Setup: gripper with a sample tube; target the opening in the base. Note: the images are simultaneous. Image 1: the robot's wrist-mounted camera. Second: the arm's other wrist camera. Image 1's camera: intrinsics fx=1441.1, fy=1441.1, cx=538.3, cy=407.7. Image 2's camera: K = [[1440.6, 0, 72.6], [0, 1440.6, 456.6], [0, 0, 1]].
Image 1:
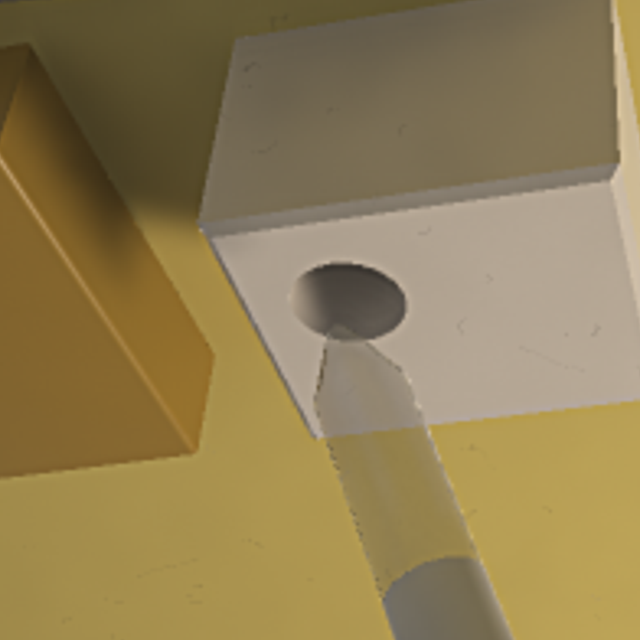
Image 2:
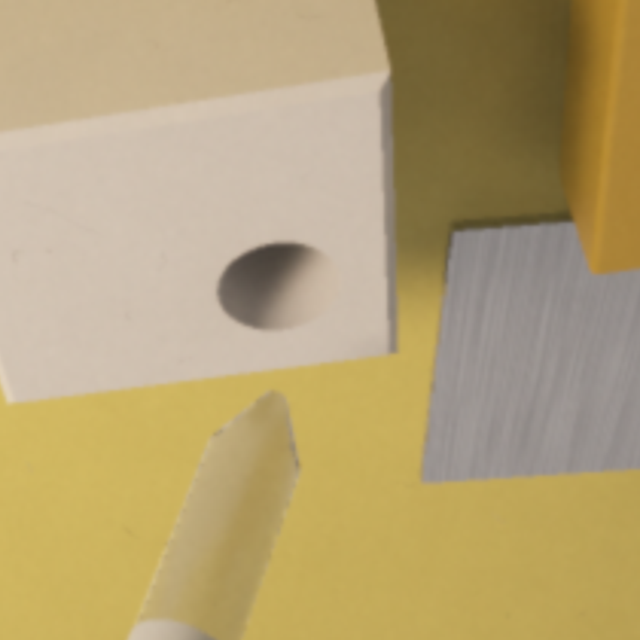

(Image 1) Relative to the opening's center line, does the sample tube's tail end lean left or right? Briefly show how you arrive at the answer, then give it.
Leading end at (338, 332)
30 mm back along its center line: (420, 550)
If it were straight, that would be at (311, 567)
The difference has a component of 105.9 px right
At about 10.36 px/mm, that's 105.9 / 10.36 = 10.2 mm
Its tail end leans asin(10.2 / 30) = 20° that way, so its leading end points left
Answer: Right
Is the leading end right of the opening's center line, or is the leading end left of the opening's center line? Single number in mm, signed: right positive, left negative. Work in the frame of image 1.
-0.7
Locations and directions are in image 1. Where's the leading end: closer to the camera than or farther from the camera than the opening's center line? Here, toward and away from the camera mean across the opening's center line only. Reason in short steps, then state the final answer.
Image 1: leading end at (338, 332), opening at (348, 303)
Image 2: leading end at (275, 399), opening at (278, 287)
Let g be the gap along the axis, d the offset away from image 1's camera, and s the offset to the right in image 1
s ≈ -0.7 mm
In image 1 it looks 3.3 mm out along the axis: 0.75 g + 0.66 d = 3.3
In image 2 it looks 12.1 mm out along the axis: 0.71 g - 0.66 d - 0.26 s = 12.1
Solving: g = 10.4 mm, d = -6.8 mm
Answer: Closer
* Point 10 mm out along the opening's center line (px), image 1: (341, 369)
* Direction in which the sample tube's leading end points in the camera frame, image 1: [-0.35, -0.74, 0.58]
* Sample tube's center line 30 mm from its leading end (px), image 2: (195, 613)
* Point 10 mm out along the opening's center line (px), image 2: (286, 353)
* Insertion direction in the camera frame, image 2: [0.00, -0.78, 0.63]
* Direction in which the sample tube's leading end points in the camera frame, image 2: [0.35, -0.73, 0.59]
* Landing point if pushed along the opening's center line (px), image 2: (267, 330)
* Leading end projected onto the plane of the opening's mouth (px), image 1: (346, 263)
